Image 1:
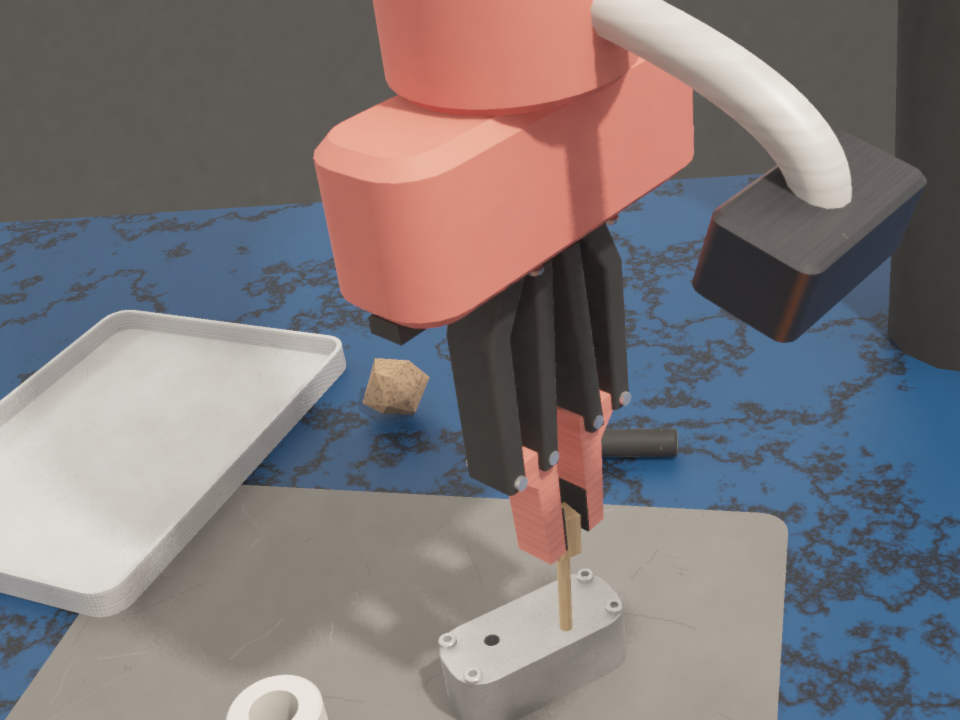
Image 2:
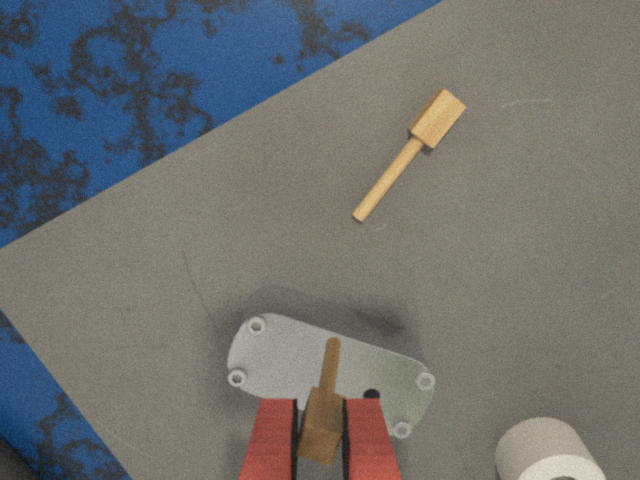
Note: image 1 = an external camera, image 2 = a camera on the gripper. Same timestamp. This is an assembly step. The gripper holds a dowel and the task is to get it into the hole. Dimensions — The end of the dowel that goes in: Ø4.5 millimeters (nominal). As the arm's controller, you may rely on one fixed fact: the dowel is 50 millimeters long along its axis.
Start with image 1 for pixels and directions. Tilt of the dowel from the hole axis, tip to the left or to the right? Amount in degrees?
4° left
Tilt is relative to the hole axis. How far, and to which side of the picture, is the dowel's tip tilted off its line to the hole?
4° to the left
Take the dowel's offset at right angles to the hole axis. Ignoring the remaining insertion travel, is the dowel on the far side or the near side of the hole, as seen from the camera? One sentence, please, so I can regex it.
It is on the near side.
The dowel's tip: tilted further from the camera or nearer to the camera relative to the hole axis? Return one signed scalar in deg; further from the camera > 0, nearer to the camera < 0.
-4
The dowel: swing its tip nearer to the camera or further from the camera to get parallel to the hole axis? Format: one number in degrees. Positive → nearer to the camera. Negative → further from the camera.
-4
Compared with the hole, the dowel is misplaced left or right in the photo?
Right
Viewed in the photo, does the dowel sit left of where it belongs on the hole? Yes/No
No
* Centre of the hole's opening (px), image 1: (491, 639)
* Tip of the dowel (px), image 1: (566, 627)
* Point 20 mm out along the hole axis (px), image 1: (484, 599)
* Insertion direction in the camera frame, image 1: [0.13, 0.84, 0.53]
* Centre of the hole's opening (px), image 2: (371, 396)
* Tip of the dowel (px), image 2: (333, 343)
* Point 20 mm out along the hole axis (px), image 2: (377, 433)
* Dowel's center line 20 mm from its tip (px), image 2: (328, 377)
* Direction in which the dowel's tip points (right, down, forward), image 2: [0.09, -0.31, 0.95]
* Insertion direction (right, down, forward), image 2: [0.00, -0.31, 0.95]
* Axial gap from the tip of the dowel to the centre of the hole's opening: 0.98 cm
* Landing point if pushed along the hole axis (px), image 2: (333, 329)
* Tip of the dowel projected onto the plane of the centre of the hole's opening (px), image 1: (568, 646)
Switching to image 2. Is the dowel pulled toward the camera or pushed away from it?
pulled
